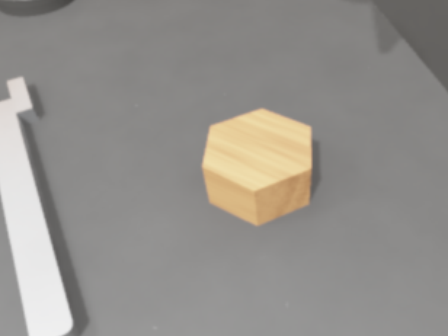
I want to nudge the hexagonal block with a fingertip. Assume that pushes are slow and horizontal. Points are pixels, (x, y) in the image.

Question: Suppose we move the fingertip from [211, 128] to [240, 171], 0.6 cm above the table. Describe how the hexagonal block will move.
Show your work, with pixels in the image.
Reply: In the image, it goes mostly down.
The center of mass is at [259, 165]. Projected to the push's height, it's at [260, 176].
The push's line passes left of the center of mass.
Pushing down, left of the center of mass, turns it counterclockwise.
Answer: It slides, and turns counterclockwise by about 10° (seen from above).
